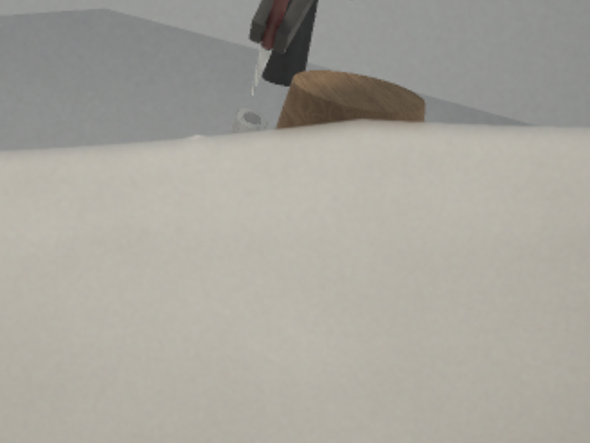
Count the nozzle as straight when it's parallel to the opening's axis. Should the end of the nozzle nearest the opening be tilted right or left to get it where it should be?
left
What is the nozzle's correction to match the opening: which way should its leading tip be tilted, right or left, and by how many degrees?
Left, 2 degrees
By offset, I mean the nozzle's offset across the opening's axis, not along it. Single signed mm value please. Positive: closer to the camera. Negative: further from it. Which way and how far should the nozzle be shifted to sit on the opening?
3.3
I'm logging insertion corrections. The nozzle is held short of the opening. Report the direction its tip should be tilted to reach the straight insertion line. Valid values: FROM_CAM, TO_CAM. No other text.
TO_CAM
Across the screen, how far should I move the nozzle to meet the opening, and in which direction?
4.1 mm to the right
